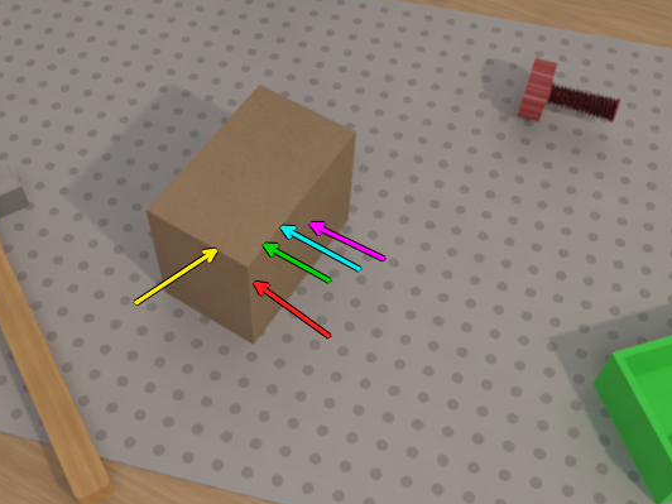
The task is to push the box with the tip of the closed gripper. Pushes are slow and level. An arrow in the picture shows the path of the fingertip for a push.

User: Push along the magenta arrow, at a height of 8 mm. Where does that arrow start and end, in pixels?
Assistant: From [383, 258] to [312, 224]

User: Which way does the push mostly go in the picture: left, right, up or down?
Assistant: left

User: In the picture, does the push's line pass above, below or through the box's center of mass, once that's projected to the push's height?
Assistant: Above it

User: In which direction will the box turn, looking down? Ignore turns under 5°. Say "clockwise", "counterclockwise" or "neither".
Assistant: counterclockwise
